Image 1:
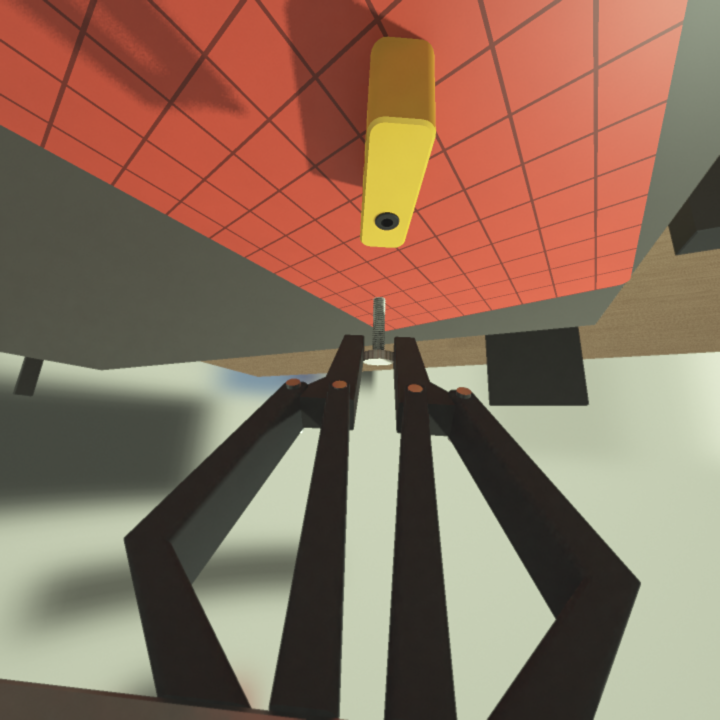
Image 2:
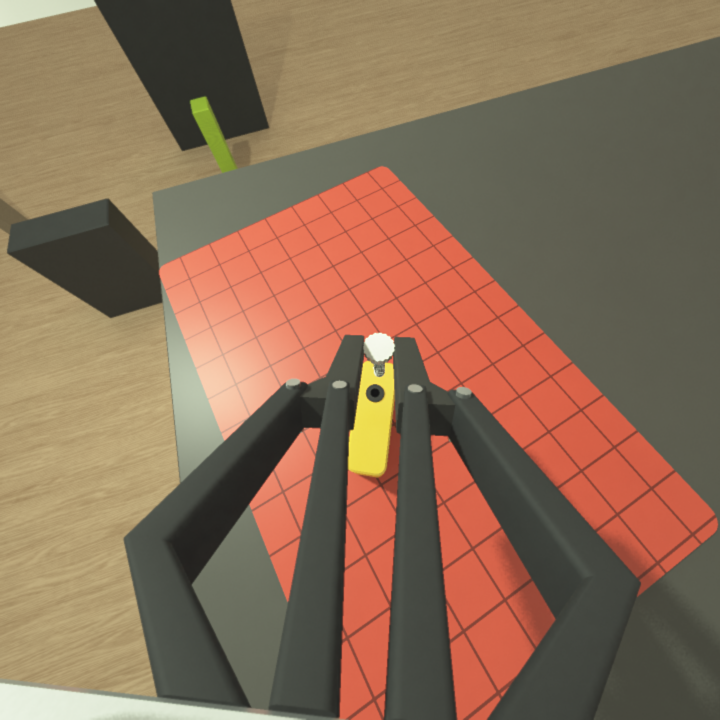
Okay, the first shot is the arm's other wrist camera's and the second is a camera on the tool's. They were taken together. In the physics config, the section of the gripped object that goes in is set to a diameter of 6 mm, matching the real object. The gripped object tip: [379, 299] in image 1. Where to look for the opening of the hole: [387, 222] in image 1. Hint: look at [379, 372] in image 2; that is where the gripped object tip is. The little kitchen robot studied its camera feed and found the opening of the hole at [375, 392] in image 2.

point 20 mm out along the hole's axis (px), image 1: [386, 256]
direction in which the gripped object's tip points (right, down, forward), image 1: [0.03, -0.98, 0.22]
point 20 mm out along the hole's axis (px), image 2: [374, 383]
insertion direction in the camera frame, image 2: [0.05, 0.38, 0.92]
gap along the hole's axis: 44.0 mm
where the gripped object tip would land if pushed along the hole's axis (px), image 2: [379, 394]
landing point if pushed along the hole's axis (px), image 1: [381, 221]
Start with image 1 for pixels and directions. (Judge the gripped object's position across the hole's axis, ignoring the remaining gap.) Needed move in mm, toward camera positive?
-1.2 mm
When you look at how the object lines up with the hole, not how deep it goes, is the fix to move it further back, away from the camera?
Yes
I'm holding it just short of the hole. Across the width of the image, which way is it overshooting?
To the left.
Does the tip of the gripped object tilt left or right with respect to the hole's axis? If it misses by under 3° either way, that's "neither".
neither
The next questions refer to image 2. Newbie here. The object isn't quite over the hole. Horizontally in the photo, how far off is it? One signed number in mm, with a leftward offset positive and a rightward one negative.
-2.7 mm
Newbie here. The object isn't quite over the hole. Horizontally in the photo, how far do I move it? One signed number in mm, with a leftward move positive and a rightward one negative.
+2.7 mm
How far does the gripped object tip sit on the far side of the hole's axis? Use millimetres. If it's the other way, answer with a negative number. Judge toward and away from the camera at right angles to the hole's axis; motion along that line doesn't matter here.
-1.3
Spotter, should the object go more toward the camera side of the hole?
No
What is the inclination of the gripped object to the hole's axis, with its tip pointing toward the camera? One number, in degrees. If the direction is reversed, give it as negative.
1.8
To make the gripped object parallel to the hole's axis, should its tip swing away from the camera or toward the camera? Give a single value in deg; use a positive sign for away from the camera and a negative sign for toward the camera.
1.8
